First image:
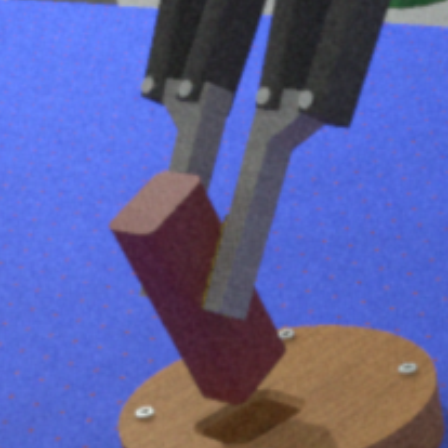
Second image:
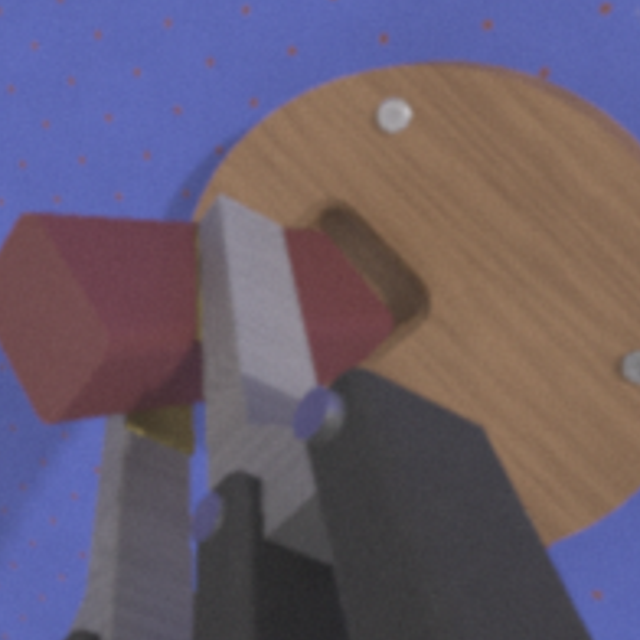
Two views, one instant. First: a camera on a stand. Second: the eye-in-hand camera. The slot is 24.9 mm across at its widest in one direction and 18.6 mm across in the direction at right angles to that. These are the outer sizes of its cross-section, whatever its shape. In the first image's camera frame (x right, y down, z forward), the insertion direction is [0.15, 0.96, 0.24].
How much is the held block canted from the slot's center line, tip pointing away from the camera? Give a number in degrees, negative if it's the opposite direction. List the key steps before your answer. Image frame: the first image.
If it were straight, the held block would be seen about 66° from end-on
It's seen about 53° from end-on
Its rear end leans 66 - 53 = 13° toward the camera, so its tip points away from the camera
Answer: 13
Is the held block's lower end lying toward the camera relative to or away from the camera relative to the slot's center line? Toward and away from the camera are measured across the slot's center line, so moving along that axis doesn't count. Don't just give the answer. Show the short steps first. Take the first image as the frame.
The first image: tip at (244, 371), slot at (250, 416)
The second image: tip at (325, 305), slot at (343, 284)
Let g be the gap along the axis, d the offset away from the first image's camera, and s the offset to the right in the first image
s ≈ 0.5 mm
In the first image it looks 12.0 mm out along the axis: 0.9 g + 0.44 d = 12.0
In the second image it looks 4.5 mm out along the axis: 0.41 g - 0.76 d + 0.5 s = 4.5
Solving: g = 12.7 mm, d = 1.3 mm
Answer: Away
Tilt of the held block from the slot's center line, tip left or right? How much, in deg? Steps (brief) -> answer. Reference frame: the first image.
Tip at (244, 371)
50 mm back along its center line: (170, 233)
If it were straight, that would be at (213, 199)
The difference has a component of 47.4 px left
At about 3.83 px/mm, that's 47.4 / 3.83 = 12.4 mm
Its rear end leans asin(12.4 / 50) = 14° that way, so its tip points right
Answer: Right, 14°
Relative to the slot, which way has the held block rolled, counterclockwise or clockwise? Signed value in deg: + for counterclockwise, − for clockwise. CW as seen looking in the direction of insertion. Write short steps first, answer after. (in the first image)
Across its tip, its midline runs from (219, 402) to (268, 341)
Matched to the slot, that would run from (216, 401) to (270, 342)
So it's rolled about 5° counterclockwise
Answer: 5
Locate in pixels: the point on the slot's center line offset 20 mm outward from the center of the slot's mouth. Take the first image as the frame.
(238, 349)
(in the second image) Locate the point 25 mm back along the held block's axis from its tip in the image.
(228, 309)
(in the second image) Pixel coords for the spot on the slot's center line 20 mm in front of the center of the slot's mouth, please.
(301, 315)
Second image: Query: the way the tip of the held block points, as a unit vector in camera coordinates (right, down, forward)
[0.73, -0.03, 0.68]
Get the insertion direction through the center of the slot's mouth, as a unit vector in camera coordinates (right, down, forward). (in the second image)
[0.53, -0.28, 0.80]
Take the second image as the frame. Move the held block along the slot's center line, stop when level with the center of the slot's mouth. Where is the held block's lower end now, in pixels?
(350, 286)
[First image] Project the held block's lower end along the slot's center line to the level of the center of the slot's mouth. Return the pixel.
(251, 413)
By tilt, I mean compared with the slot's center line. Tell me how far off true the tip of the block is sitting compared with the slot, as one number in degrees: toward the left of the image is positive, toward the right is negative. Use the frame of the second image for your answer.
-16°
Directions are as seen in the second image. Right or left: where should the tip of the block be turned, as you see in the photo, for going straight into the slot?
left
